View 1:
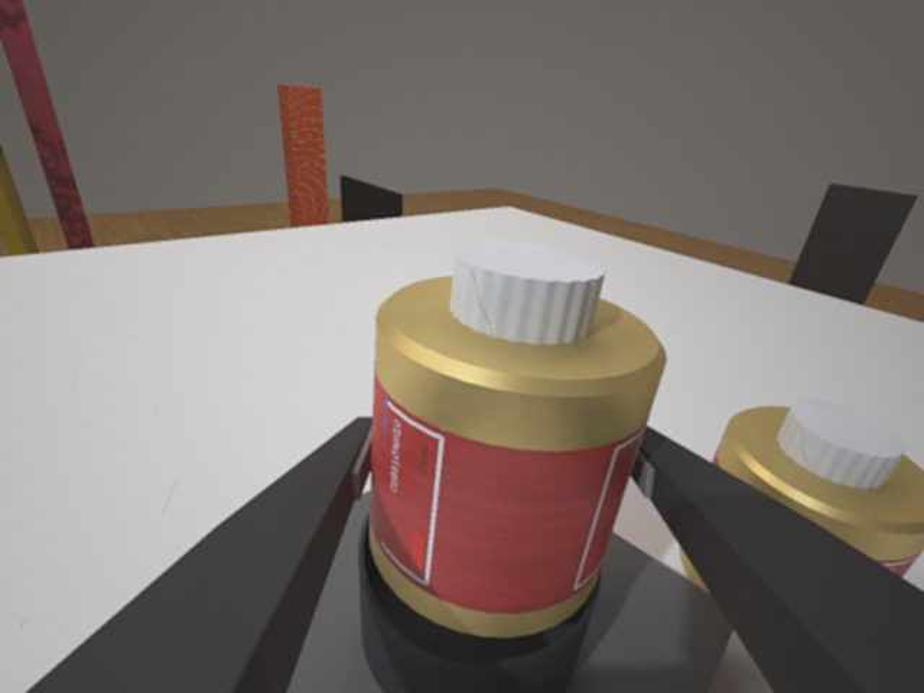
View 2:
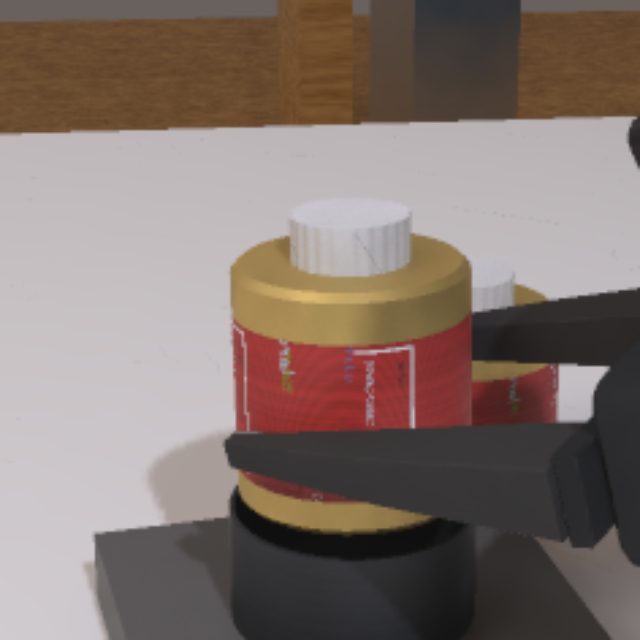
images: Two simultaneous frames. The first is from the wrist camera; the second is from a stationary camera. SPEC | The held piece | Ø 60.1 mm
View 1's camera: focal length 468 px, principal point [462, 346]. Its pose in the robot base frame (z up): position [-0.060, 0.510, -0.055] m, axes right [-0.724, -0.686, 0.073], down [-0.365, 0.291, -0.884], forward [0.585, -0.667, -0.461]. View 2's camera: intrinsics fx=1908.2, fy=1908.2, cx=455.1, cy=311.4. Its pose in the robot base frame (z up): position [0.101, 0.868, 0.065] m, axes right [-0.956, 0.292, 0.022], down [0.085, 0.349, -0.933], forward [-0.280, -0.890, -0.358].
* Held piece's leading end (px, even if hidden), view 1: [483, 531]
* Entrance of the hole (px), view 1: [479, 539]
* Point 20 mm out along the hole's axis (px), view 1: [487, 483]
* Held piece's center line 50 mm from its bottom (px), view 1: [511, 365]
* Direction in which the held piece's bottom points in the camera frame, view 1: [-0.10, 0.90, 0.42]
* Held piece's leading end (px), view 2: [355, 489]
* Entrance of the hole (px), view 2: [353, 501]
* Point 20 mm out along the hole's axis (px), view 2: [354, 431]
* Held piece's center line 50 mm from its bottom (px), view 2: [351, 305]
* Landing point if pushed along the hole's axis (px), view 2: [355, 500]
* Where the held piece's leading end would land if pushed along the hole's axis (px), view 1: [482, 539]
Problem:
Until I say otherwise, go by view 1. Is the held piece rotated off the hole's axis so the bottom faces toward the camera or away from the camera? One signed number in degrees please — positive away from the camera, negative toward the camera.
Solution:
-3
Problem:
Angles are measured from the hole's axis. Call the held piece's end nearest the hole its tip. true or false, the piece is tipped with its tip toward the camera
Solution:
true
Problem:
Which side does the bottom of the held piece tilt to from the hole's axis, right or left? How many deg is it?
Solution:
Left, 1 deg
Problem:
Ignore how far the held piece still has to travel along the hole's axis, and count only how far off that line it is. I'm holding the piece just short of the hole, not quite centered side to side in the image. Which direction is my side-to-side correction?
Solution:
Leftward.
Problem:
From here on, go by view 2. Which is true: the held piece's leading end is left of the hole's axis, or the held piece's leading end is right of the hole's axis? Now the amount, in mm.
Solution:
Right, 0.4 mm
